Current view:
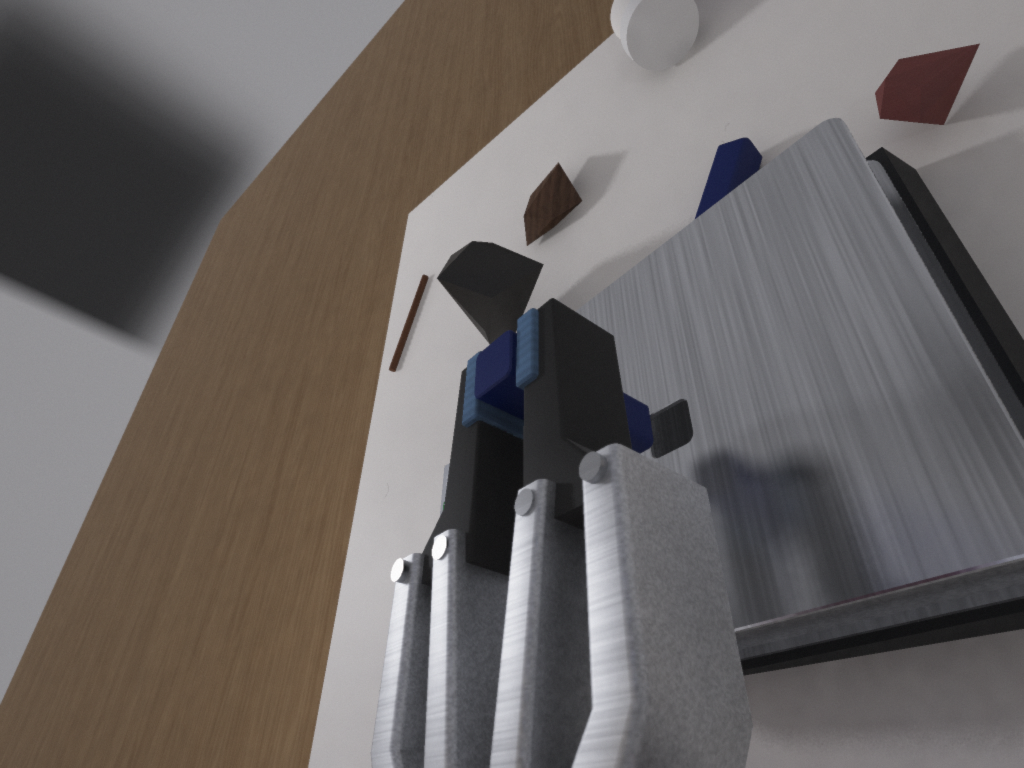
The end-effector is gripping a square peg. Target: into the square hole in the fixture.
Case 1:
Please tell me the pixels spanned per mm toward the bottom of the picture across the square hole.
3.8
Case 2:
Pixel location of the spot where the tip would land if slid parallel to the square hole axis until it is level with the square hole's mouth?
[673, 456]
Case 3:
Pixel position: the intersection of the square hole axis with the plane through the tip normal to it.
[628, 406]
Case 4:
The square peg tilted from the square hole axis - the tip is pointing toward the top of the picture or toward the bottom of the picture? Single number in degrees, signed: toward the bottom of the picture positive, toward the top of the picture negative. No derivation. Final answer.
0
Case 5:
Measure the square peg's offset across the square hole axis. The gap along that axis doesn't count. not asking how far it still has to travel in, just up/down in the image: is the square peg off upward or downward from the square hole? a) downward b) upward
a
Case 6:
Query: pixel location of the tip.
[632, 435]
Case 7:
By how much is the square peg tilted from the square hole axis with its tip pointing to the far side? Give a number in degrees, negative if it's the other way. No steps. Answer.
0
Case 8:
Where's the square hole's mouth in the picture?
[668, 428]
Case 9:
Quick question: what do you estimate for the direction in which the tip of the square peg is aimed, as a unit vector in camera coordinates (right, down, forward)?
[0.78, 0.39, 0.50]
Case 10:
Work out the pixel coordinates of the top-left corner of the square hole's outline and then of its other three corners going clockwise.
[645, 417], [685, 395], [694, 439], [651, 460]
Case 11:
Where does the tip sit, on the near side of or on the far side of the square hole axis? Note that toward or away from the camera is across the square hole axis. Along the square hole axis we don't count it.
near side
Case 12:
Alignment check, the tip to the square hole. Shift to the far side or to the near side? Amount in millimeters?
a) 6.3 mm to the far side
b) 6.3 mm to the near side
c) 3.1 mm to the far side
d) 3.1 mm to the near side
a
